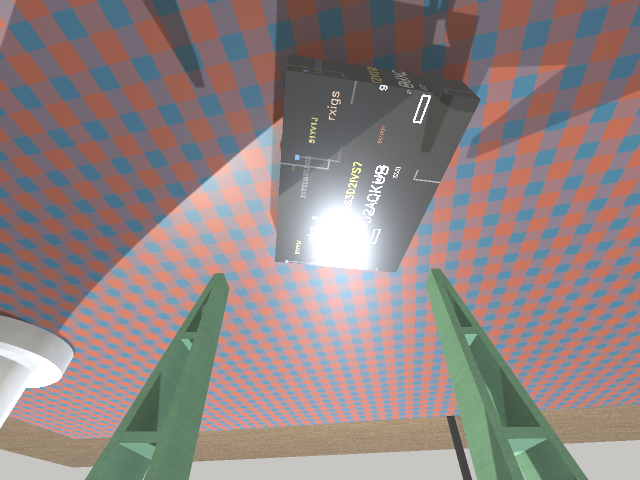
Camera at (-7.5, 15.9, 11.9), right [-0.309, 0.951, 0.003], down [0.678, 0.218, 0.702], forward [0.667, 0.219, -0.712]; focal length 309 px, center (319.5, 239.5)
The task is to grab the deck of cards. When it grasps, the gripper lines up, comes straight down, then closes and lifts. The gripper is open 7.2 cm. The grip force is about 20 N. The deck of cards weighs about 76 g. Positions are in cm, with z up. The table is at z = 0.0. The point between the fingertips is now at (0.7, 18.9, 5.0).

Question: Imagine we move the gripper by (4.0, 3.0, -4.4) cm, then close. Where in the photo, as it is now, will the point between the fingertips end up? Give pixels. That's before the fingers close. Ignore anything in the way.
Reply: (352, 269)

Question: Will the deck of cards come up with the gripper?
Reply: No.
